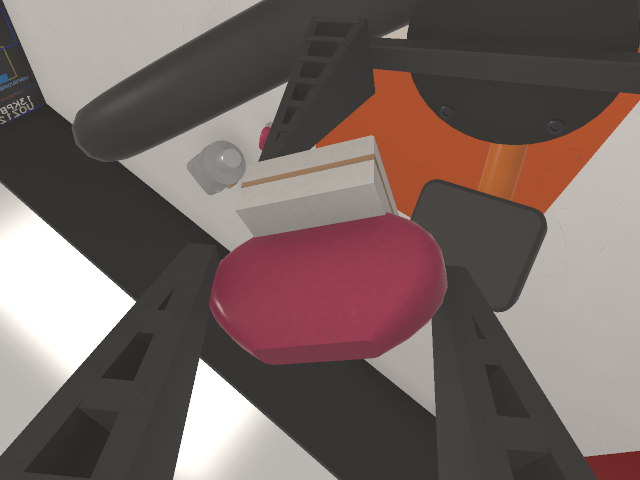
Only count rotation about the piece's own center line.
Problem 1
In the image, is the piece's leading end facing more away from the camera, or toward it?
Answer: away
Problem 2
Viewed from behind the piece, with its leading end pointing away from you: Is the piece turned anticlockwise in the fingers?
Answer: yes
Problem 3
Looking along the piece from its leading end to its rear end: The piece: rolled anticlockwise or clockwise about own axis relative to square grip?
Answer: clockwise
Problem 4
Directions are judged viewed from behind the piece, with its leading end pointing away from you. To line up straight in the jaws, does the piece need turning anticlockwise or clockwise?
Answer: clockwise
